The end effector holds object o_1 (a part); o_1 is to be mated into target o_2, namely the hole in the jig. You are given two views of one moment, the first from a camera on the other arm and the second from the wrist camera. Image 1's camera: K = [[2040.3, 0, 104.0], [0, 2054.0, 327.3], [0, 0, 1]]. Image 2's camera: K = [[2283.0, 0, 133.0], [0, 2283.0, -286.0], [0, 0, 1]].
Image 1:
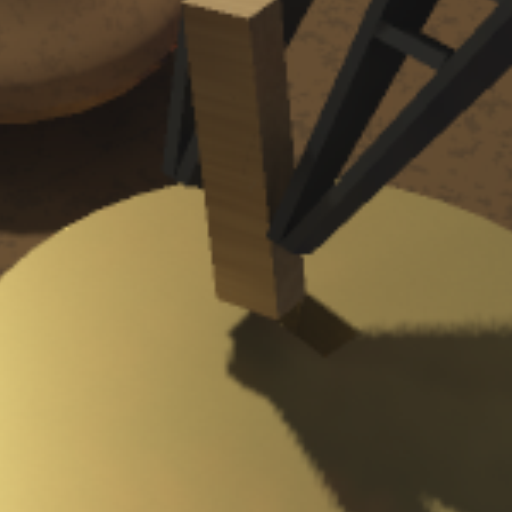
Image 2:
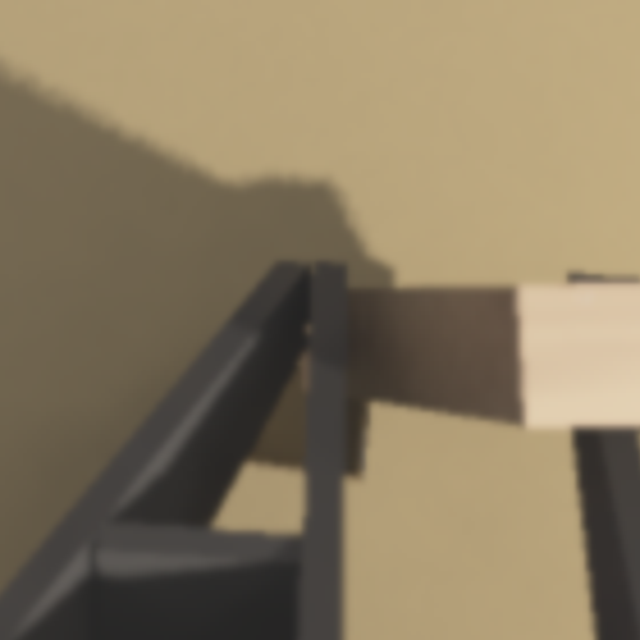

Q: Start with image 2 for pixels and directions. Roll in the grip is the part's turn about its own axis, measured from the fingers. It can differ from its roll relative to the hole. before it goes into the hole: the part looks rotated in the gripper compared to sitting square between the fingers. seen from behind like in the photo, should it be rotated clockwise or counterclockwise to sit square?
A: clockwise
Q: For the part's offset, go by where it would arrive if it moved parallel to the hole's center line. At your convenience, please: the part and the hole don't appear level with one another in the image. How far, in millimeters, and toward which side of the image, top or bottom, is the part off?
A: Toward the top, 4 mm
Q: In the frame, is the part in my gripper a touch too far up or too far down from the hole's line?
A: up
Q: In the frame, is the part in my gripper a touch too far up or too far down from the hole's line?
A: up
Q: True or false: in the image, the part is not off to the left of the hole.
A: True
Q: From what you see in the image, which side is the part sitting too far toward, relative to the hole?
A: The right
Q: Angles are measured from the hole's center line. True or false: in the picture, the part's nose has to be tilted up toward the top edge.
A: False
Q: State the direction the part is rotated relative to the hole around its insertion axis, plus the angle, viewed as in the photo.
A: counterclockwise, 9°
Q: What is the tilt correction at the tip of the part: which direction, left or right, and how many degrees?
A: Right, 14°
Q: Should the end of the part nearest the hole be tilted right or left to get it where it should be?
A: right
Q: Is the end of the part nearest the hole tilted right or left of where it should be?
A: left
